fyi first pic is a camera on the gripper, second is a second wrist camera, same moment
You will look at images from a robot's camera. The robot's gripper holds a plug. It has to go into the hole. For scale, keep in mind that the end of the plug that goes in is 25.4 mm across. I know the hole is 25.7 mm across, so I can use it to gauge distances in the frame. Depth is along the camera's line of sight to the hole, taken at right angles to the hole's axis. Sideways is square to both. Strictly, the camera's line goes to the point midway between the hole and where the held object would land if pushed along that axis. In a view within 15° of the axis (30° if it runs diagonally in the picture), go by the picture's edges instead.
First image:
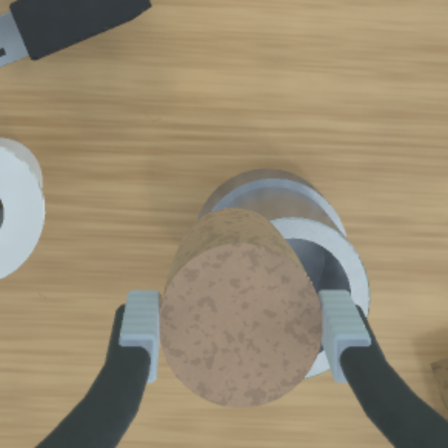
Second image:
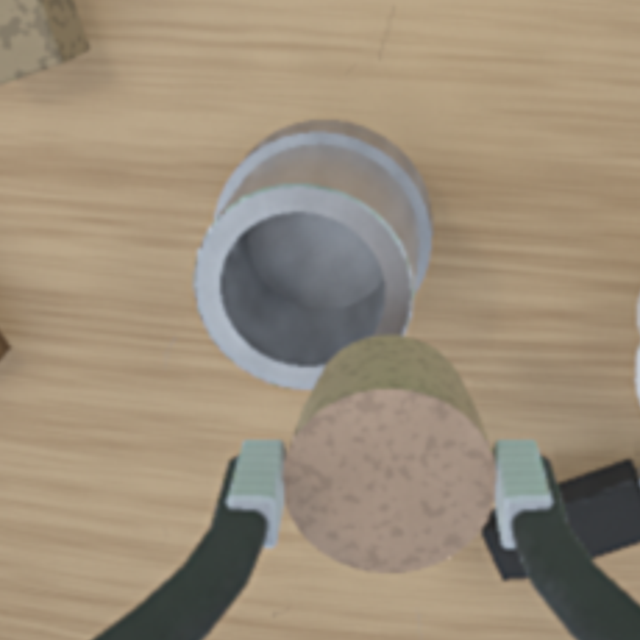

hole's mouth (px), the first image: (292, 299)
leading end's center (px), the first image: (232, 264)
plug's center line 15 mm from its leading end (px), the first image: (237, 301)
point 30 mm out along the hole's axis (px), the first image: (326, 373)
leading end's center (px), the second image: (389, 405)
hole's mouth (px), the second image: (302, 291)
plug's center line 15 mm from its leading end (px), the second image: (389, 454)
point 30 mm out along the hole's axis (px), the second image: (270, 379)
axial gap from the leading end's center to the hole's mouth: 13 mm
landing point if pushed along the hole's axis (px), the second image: (394, 367)
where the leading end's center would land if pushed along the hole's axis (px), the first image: (225, 241)

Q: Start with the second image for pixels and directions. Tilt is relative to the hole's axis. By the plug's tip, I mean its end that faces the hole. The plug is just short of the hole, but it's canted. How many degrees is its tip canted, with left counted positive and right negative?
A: +3°

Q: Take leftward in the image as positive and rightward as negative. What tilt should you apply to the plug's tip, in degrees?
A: -3°

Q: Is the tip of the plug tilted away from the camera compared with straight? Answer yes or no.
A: yes

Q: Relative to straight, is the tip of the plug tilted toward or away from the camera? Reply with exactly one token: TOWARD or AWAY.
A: AWAY

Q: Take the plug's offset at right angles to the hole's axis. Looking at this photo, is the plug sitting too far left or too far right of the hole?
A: It's sitting too far right.

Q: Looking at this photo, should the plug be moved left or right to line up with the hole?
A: It should be moved left.

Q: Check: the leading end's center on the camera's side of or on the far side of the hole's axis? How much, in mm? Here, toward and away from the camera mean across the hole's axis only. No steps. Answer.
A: 9 mm to the far side

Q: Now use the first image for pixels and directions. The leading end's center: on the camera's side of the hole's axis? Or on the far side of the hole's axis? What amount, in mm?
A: 17 mm to the camera's side
